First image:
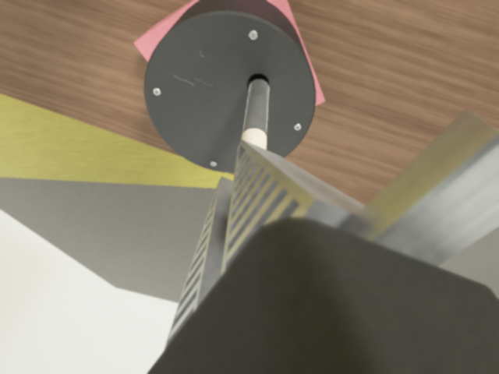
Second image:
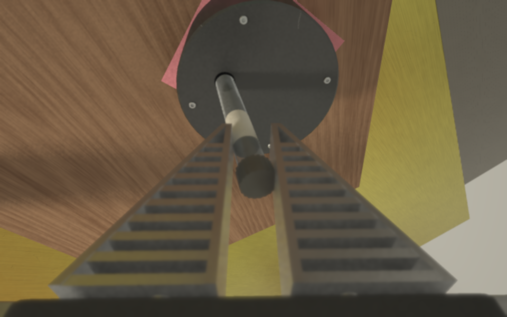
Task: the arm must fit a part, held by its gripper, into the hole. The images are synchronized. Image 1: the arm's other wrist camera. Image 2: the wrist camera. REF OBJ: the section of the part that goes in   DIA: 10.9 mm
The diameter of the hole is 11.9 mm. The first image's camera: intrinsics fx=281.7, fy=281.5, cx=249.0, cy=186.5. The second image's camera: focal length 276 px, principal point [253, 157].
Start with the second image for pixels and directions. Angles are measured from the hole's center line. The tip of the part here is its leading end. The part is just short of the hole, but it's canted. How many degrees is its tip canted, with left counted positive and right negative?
+7°
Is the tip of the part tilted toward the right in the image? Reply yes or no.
no
